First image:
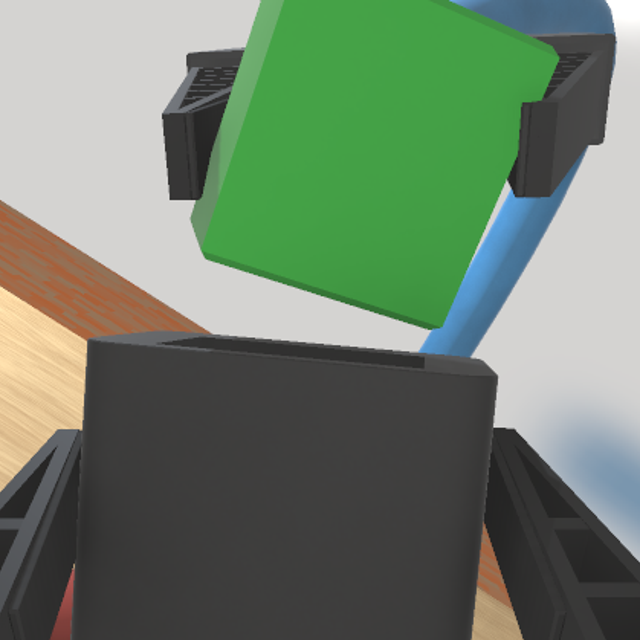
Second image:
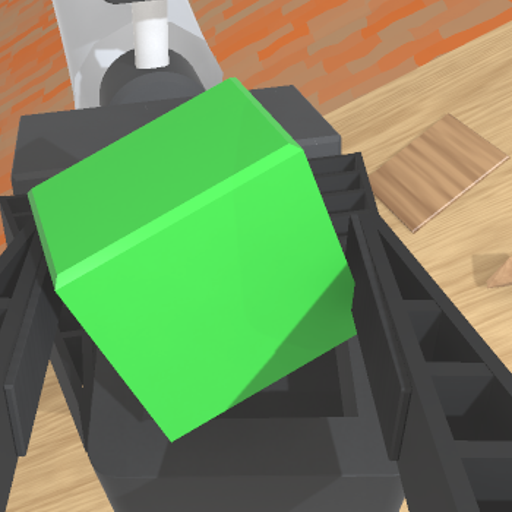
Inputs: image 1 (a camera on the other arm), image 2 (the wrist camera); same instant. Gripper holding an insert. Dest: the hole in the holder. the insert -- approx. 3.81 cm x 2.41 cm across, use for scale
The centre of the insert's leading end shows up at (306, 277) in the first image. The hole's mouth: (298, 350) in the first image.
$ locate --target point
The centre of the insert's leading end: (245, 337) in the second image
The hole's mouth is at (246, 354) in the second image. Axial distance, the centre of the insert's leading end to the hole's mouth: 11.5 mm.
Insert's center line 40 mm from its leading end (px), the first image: (404, 19)
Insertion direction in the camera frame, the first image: [-0.08, 0.99, 0.08]
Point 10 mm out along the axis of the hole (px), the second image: (245, 328)
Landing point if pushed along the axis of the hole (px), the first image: (301, 349)
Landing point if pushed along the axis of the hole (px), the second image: (247, 366)
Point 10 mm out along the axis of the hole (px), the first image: (303, 286)
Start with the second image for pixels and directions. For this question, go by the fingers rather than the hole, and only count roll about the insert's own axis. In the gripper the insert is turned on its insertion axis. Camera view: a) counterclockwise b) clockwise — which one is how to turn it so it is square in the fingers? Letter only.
b
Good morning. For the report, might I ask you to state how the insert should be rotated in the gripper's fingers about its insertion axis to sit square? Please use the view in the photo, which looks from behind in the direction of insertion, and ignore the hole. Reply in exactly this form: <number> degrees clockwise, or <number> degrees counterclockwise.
22 degrees clockwise
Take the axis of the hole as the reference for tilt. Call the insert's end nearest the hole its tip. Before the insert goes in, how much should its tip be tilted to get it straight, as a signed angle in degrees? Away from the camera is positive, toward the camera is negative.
+9°
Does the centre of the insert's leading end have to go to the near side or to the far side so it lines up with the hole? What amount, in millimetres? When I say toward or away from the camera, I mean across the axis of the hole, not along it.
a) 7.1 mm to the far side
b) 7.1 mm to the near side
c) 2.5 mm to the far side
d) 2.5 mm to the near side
c
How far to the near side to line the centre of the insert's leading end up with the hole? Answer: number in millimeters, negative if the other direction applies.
-2.5
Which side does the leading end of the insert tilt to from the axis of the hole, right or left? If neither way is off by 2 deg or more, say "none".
Right
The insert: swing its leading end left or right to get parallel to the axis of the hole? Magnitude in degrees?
Left, 17 deg
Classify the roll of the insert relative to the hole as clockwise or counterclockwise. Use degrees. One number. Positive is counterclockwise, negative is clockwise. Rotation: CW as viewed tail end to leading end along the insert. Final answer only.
23
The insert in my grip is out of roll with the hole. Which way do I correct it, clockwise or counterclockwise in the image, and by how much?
Clockwise, by 23°.
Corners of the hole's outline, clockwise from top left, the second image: (149, 300), (341, 295), (358, 416), (142, 419)
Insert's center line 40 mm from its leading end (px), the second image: (157, 180)
